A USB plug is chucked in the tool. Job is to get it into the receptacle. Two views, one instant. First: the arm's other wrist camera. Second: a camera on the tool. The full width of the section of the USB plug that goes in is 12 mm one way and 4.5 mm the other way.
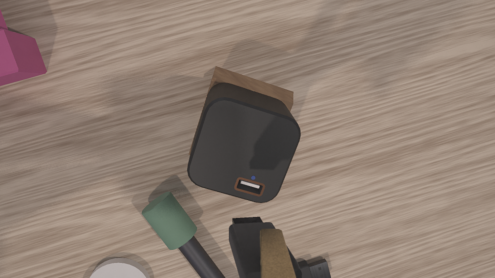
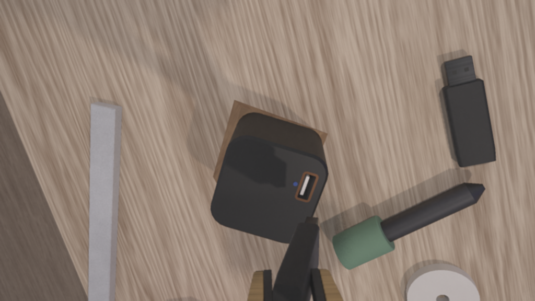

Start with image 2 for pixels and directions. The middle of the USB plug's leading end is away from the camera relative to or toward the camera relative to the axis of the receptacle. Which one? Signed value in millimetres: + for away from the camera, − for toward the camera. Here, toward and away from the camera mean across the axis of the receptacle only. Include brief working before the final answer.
Image 2: tip at x=312, y=231, receptacle at x=306, y=187
Image 1: tip at x=246, y=222, receptacle at x=249, y=186
Let g be the gap along the axis, d the offset away from image 2's camera, and s the offset to the right in image 2
s ≈ 0.7 mm
In image 2 it looks 17.2 mm out along the axis: 0.43 g + 0.91 d = 17.2
In image 1 it looks -3.8 mm across the axis (right is positive): -1.0 d - 0.06 s = -3.8
Solving: g = 32.0 mm, d = 3.8 mm
Answer: +3.8
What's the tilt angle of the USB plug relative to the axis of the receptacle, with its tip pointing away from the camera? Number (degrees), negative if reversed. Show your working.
Tip at x=312, y=231
30 mm back along its center line: x=299, y=270
If it were straight, that would be at x=316, y=279
The difference has a component of 9.1 px toward the camera
At about 2.6 px/mm, that's 9.1 / 2.6 = 3.5 mm
Its rear end leans asin(3.5 / 30) = 7° that way, so its tip points away from the camera
Answer: +7
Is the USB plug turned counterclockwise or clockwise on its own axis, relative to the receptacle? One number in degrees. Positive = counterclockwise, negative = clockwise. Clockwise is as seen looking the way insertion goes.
+18
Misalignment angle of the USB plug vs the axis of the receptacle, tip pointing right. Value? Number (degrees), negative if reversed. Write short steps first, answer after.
Tip at x=312, y=231
30 mm back along its center line: x=299, y=270
If it were straight, that would be at x=316, y=279
The difference has a component of 16.0 px left
At about 3.11 px/mm, that's 16.0 / 3.11 = 5.1 mm
Its rear end leans asin(5.1 / 30) = 10° that way, so its tip points right
Answer: +10
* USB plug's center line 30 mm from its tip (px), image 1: x=259, y=251
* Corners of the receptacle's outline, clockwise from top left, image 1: x=239, y=178, x=263, y=185, x=259, y=194, x=236, y=188
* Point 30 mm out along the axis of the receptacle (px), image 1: x=254, y=216
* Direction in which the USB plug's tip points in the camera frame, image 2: [0.23, -0.24, 0.94]
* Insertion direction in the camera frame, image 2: [0.05, -0.34, 0.94]
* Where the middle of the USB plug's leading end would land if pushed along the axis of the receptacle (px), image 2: x=308, y=194
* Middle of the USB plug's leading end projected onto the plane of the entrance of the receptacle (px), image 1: x=242, y=188
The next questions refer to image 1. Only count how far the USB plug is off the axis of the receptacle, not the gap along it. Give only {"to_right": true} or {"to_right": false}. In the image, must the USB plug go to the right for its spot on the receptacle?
{"to_right": true}
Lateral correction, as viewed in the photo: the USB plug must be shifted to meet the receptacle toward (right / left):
Right
